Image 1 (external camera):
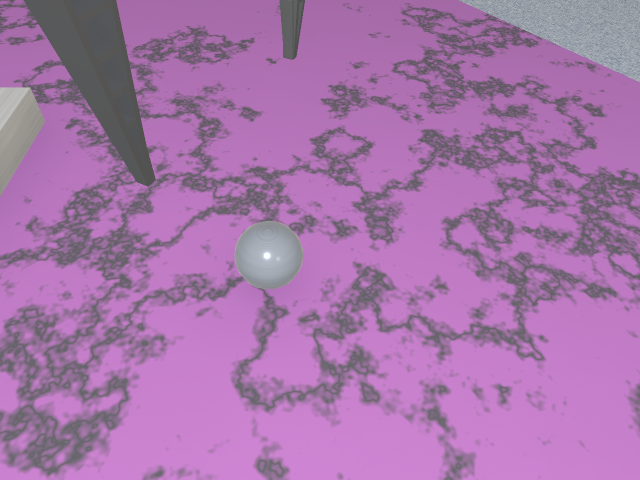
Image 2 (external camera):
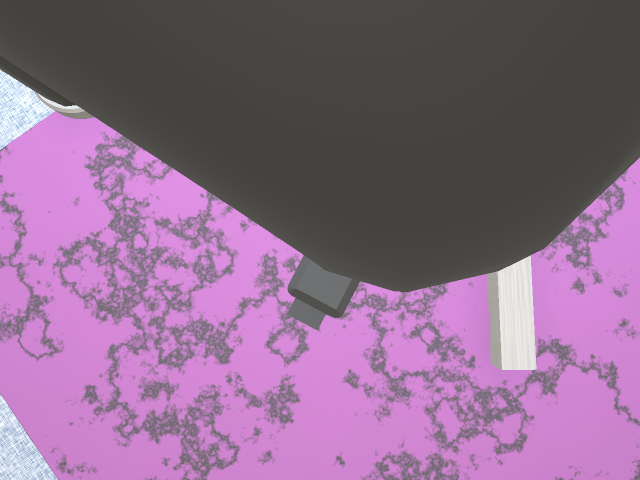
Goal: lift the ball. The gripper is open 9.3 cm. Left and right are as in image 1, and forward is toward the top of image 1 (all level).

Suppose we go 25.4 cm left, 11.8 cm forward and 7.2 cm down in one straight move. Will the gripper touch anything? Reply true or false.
false
